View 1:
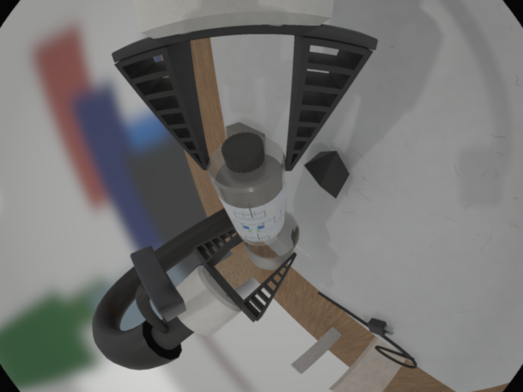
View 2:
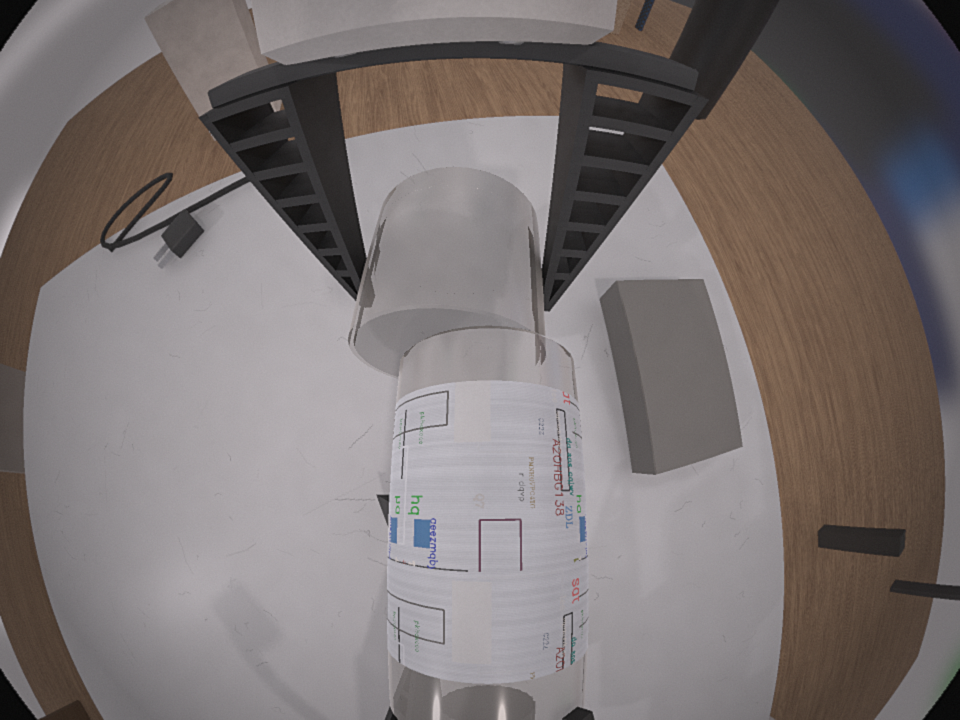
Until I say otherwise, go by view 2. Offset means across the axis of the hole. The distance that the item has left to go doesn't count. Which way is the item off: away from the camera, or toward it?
toward
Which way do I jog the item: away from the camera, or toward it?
away
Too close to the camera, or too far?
Too close.
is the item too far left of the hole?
no
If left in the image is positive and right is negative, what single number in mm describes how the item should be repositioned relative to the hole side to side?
+13.7 mm
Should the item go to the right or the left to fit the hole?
It should go to the left.
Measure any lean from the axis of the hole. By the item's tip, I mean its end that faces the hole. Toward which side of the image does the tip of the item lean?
Left
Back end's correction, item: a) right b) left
b
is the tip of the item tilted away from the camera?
yes
